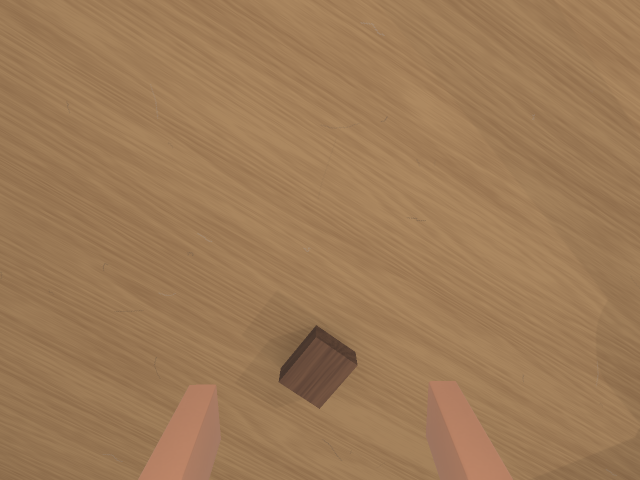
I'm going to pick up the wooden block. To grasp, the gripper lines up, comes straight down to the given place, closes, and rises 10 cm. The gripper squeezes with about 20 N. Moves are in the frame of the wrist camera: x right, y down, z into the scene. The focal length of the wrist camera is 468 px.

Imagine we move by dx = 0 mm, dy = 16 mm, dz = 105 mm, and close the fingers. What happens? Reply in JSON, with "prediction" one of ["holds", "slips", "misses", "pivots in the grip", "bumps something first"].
{"prediction": "holds"}

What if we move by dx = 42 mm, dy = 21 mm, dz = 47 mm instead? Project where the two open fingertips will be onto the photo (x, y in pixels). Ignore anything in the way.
(352, 421) and (507, 419)

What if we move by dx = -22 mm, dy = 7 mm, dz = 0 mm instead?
(143, 437) and (351, 433)

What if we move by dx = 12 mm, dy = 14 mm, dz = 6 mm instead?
(263, 450) and (462, 447)

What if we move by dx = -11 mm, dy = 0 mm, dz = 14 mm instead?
(194, 396) and (383, 394)

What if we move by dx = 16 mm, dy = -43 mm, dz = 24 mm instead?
(279, 263) and (456, 260)

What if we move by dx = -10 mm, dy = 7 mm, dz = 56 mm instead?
(223, 379) and (371, 376)
